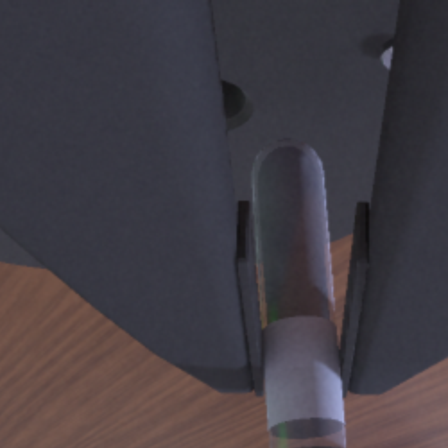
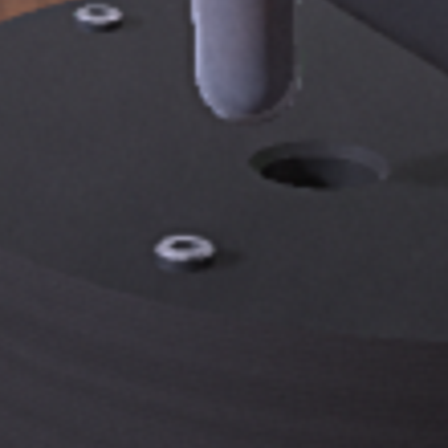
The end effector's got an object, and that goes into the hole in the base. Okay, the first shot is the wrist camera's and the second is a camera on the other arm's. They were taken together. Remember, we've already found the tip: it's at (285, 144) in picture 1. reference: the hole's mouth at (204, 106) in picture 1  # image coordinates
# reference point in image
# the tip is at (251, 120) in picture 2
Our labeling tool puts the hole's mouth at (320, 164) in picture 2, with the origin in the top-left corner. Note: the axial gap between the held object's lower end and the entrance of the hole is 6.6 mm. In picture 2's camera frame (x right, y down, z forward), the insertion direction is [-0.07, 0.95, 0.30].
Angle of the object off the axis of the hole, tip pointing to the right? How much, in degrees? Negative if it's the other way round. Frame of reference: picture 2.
3

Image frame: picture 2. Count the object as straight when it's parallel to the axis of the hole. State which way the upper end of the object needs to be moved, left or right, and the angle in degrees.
Right, 3 degrees

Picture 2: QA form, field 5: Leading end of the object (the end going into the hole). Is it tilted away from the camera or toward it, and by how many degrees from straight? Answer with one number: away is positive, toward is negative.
3°

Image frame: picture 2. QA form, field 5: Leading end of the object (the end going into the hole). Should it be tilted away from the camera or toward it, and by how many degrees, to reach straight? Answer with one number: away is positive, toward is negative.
-3°

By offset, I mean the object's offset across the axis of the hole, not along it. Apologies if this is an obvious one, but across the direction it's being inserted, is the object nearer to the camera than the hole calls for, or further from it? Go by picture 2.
nearer

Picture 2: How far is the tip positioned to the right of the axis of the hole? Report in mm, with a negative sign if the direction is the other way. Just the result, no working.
-5.8

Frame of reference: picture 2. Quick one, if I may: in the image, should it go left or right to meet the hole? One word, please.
right
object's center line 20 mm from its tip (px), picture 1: (297, 303)
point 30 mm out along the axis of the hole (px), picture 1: (197, 340)
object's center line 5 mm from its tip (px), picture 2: (249, 62)
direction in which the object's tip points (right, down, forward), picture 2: [-0.02, 0.93, 0.37]
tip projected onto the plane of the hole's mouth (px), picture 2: (248, 197)
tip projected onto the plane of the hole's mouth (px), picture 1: (285, 93)

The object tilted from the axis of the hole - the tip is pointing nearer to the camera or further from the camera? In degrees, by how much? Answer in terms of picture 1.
1 deg further
